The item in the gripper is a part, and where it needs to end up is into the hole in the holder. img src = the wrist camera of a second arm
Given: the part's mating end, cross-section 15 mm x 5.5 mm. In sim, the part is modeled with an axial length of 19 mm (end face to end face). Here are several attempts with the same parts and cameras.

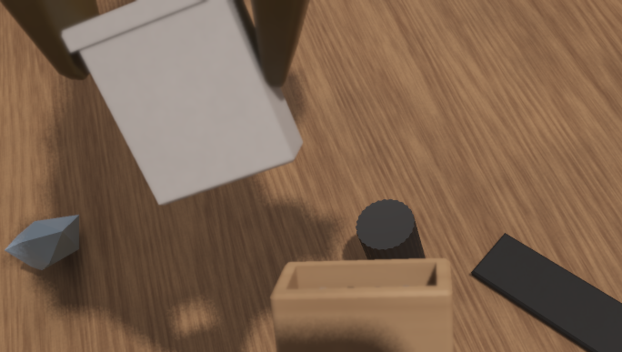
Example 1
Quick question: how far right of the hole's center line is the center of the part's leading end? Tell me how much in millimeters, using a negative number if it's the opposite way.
-12.5

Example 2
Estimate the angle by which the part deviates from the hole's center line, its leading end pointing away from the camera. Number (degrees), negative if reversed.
0

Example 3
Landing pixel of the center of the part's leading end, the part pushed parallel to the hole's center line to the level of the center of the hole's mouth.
(246, 277)

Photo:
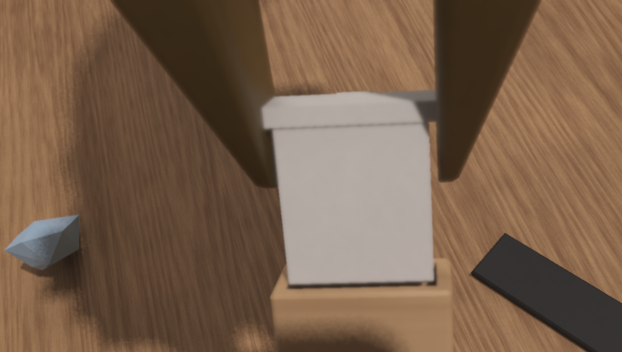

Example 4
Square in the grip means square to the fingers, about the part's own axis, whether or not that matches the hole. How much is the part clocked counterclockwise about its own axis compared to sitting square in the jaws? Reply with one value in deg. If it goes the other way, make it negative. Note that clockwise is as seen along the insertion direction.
0

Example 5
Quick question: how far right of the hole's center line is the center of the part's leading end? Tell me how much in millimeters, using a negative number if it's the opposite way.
0.0

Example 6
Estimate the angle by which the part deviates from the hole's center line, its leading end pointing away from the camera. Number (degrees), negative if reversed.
0

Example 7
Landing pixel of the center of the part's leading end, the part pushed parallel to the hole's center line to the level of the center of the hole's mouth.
(363, 275)

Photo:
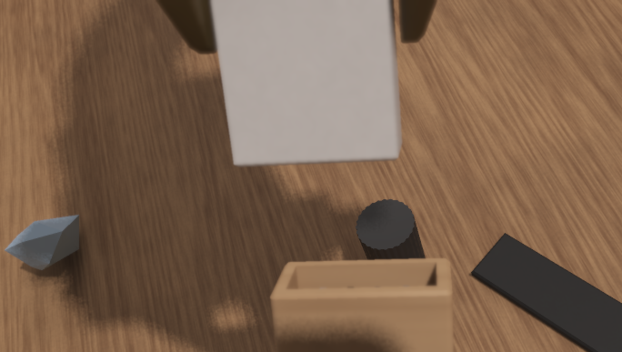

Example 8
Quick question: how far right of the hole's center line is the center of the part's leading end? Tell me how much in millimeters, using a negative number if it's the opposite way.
-3.4

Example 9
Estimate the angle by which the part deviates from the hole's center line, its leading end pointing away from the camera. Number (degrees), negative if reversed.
0

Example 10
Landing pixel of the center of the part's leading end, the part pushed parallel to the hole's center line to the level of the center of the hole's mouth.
(332, 296)

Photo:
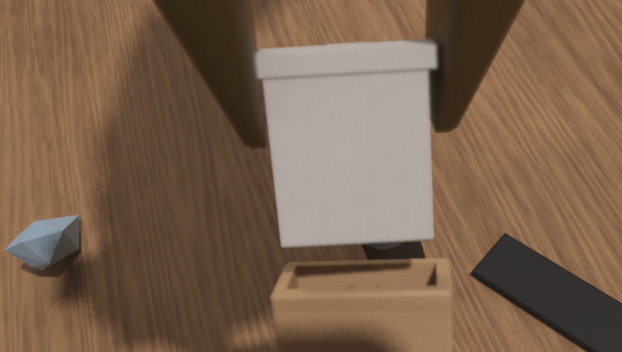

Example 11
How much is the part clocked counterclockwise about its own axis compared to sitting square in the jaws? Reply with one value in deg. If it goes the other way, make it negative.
-8

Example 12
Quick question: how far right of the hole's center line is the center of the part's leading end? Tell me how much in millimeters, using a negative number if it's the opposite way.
-0.2

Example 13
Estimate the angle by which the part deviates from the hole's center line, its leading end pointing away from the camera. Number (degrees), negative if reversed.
0

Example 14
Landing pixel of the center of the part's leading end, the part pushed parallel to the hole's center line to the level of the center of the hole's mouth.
(361, 282)

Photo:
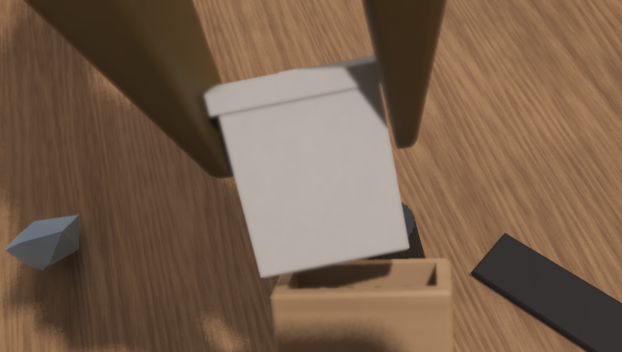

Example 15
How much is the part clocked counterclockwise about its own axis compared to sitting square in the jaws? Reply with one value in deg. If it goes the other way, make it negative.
8

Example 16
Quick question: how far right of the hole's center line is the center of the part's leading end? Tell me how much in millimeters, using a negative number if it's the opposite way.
-2.7

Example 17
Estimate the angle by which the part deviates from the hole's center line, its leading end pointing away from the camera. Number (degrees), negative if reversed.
-1

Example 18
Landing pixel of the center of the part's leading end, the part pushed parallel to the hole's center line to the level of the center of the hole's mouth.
(337, 284)

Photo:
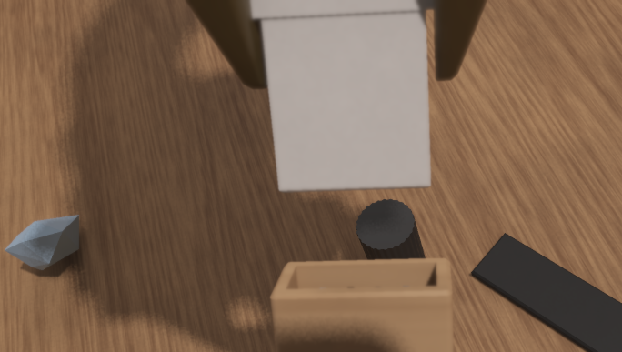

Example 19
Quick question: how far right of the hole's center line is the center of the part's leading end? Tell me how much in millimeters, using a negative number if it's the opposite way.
0.0

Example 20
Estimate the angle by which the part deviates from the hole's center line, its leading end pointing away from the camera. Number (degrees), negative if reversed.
0

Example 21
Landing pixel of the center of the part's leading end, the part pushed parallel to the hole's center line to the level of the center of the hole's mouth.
(363, 275)

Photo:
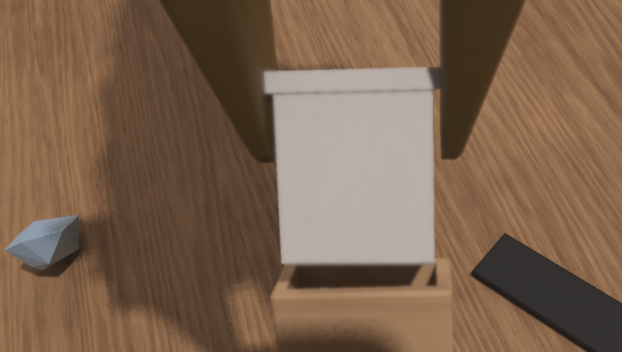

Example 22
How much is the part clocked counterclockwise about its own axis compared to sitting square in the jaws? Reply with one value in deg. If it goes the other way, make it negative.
-1

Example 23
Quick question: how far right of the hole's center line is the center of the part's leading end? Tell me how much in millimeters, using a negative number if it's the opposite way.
-0.2

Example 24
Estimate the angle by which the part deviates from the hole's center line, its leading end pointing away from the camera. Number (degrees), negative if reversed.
-9

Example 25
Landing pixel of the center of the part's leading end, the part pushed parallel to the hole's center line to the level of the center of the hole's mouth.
(362, 287)

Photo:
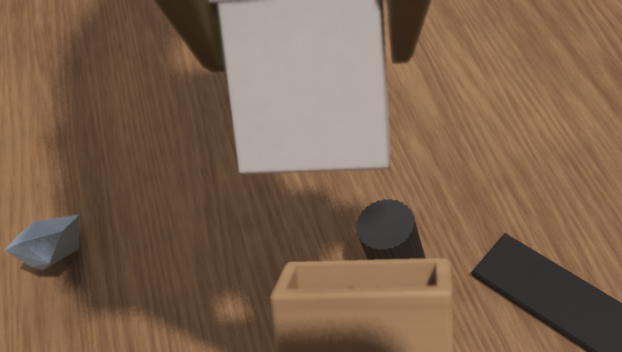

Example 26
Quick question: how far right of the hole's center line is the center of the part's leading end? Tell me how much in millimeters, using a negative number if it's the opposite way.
-3.9

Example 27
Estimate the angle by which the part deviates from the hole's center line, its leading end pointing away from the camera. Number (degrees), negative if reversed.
0

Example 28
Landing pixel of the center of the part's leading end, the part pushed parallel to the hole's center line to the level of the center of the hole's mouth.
(326, 270)
